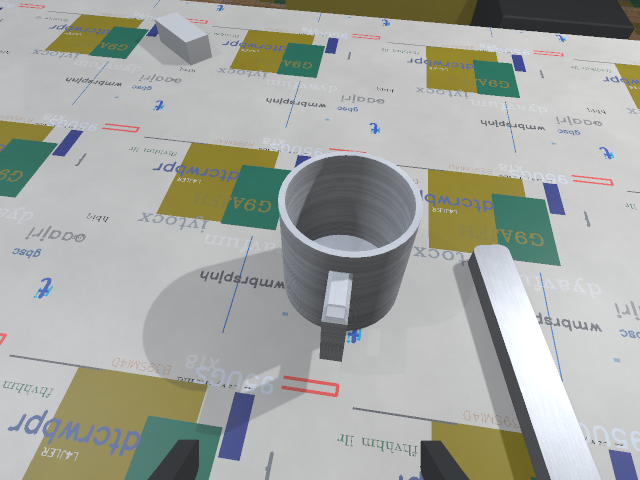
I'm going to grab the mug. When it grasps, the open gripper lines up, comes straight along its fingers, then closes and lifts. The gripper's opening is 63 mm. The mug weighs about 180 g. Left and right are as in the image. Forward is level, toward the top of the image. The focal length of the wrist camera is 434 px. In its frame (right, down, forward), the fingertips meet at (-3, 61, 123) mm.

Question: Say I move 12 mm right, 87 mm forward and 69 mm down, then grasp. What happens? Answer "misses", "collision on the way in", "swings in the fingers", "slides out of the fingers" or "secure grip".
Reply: secure grip

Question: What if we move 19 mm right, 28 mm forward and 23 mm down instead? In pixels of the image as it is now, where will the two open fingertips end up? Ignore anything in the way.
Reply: (277, 383) and (448, 384)

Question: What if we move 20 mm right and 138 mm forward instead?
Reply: (290, 140) and (421, 142)

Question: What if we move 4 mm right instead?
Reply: (212, 453) and (434, 454)

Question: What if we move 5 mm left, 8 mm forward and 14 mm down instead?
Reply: (197, 437) and (394, 438)

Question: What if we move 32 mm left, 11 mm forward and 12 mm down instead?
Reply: (111, 424) and (308, 425)

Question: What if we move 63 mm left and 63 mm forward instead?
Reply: (58, 266) and (228, 268)
